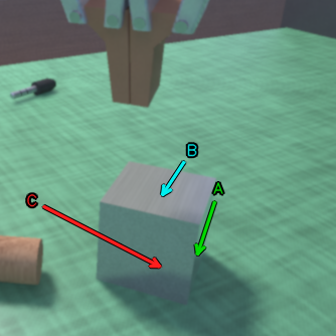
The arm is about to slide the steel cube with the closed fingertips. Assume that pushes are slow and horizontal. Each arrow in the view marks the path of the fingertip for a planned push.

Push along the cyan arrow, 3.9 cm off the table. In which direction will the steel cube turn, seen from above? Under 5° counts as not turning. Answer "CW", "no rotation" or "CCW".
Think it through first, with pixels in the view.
The push goes from [183, 162] to [162, 194].
In the view, it goes mostly down.
The center of mass is at [156, 228]. Projected to the push's height, it's at [159, 198].
The push's line passes through the center of mass.
Pushing down, through the center of mass, slides it with almost no turn.
Answer: no rotation
